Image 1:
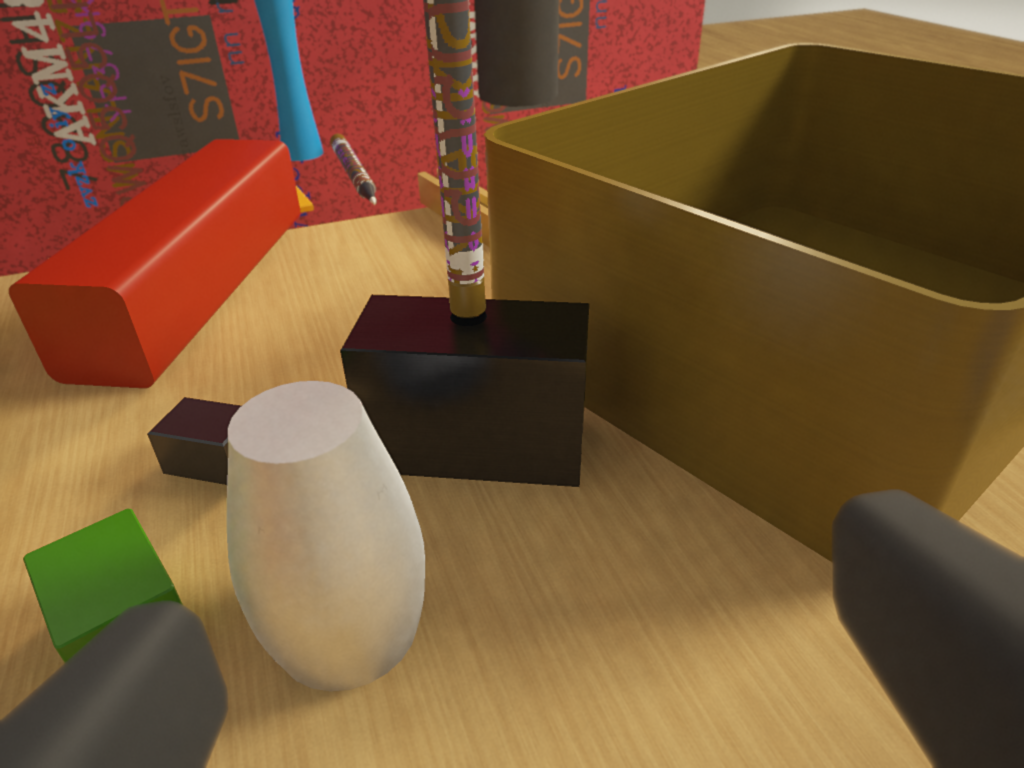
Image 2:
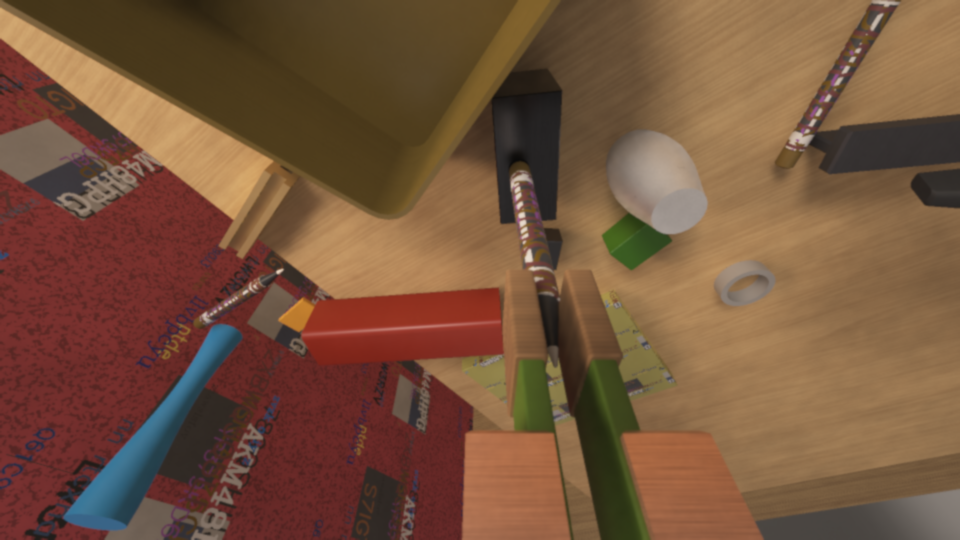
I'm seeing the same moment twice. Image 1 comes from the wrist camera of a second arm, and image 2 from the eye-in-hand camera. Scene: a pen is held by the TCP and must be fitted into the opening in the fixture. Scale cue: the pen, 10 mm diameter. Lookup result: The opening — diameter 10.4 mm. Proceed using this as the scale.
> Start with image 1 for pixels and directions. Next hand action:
It's lined up and straight, so guide it straight in.
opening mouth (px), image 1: (468, 316)
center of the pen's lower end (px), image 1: (468, 310)
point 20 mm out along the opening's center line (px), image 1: (464, 251)
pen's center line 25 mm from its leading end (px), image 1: (462, 227)
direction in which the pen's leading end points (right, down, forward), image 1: [0.03, 0.81, 0.59]
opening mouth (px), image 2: (518, 169)
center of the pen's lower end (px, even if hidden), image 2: (519, 170)
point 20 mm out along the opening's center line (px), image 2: (522, 188)
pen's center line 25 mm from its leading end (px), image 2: (523, 195)
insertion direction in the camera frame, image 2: [0.00, -0.64, 0.77]
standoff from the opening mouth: 2 mm
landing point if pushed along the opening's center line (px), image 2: (518, 168)
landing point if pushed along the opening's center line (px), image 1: (468, 316)
